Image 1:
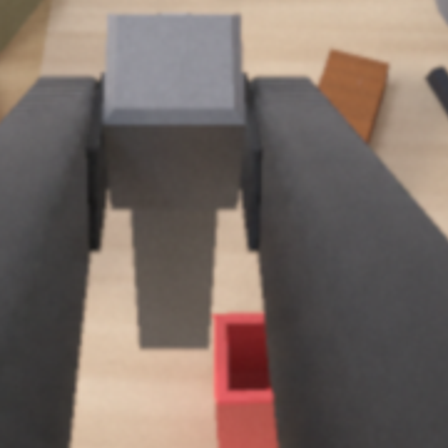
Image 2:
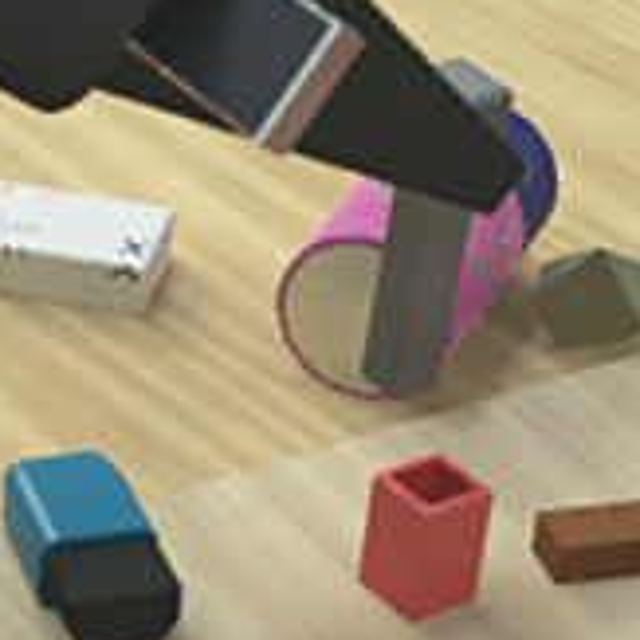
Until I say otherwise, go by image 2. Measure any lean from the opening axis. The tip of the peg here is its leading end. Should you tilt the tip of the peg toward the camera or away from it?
toward
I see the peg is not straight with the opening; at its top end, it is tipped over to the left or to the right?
It is tipped to the right.
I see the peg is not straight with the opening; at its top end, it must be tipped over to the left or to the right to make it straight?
It must be tipped to the left.
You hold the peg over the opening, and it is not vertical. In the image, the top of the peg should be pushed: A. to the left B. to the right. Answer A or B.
A
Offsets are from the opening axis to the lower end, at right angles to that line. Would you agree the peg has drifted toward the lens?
No
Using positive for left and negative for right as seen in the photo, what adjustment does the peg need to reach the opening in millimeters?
-8.0 mm
